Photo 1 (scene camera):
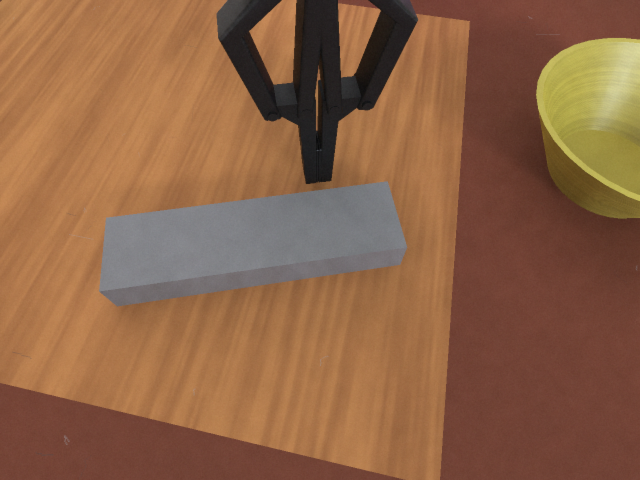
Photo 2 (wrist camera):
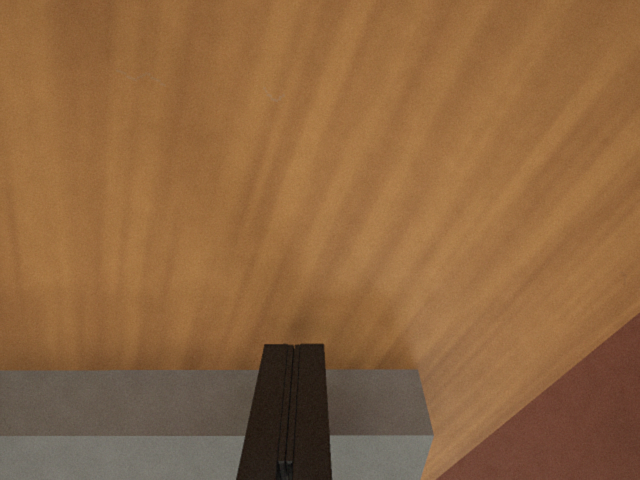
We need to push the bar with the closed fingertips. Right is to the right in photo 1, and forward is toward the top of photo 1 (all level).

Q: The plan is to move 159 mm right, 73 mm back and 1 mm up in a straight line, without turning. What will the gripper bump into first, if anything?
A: The bar
